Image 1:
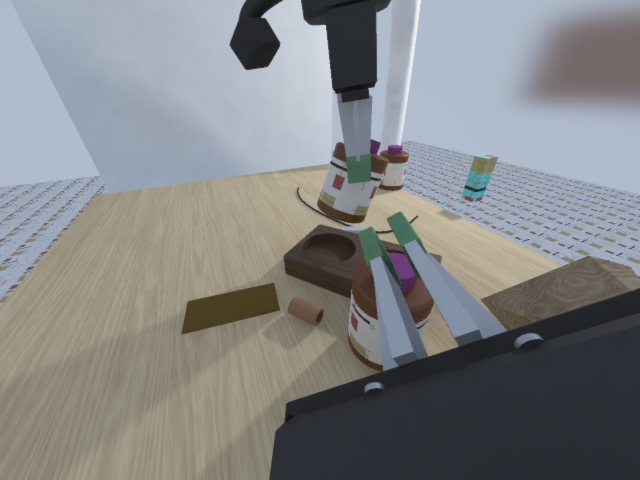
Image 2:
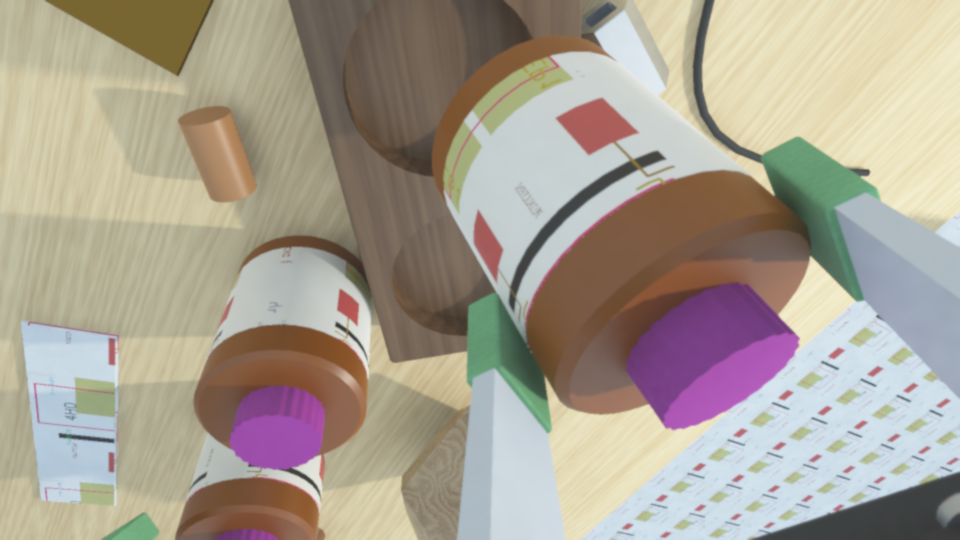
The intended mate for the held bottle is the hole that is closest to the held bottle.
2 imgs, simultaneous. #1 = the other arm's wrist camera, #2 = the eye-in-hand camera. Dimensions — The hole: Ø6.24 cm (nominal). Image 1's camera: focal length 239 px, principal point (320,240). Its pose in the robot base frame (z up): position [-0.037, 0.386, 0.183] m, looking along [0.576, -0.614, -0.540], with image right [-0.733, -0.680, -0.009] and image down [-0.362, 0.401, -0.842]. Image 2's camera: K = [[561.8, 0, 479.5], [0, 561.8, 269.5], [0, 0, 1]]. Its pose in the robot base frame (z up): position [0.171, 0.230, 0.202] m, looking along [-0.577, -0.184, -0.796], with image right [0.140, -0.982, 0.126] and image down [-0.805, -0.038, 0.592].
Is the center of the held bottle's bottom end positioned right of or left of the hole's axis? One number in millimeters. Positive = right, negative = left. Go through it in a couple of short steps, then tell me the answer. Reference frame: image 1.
Leading end at (340,212), hole at (329,247)
Gap along the axis ≈ 36.5 mm
Pushed straight in, it lands at (338,239)
Its miss has a component of 9.8 px right
Scale that way ≈ 0.84 px/mm
Offset = 9.8 / 0.84 = 11.7 mm
So: 11.7
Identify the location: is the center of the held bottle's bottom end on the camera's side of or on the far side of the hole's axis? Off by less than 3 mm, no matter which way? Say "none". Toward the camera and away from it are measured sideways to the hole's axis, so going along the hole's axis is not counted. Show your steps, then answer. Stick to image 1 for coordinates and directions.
Image 1: leading end at (340,212), hole at (329,247)
Image 2: leading end at (528,136), hole at (444,88)
Let g be the gap along the axis, d the offset away from image 1's camera, and s the offset to the right in image 1
s ≈ 11.7 mm
In image 1 it looks 39.2 mm out along the axis: 0.83 g + 0.56 d - 0.01 s = 39.2
In image 2 it looks 19.4 mm across the axis (right is positive): 0.94 d + 0.35 s = 19.4
Solving: g = 36.4 mm, d = 16.3 mm
So: far side
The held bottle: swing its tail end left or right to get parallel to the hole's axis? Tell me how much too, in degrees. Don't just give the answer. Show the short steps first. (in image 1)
Leading end at (340,212)
30 mm back along its center line: (349,187)
If it were straight, that would be at (341,187)
The difference has a component of 8.4 px right
At about 0.93 px/mm, that's 8.4 / 0.93 = 9.0 mm
Its tail end leans asin(9.0 / 30) = 17° that way, so its leading end points left
So: left, 17°
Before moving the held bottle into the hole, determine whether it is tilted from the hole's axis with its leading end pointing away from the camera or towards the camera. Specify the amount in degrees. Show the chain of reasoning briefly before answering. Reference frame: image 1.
If it were straight, the held bottle would be seen about 64° from end-on
It's seen about 73° from end-on
Its tail end leans 73 - 64 = 9° away from the camera, so its leading end points towards the camera
So: towards, 9°
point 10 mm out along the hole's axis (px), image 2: (446,99)
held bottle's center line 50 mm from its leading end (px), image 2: (631,262)
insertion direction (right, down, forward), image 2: [-0.13, -0.59, 0.80]
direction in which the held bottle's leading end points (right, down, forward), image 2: [-0.39, -0.69, 0.61]
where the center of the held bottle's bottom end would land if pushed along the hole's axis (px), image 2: (506,90)
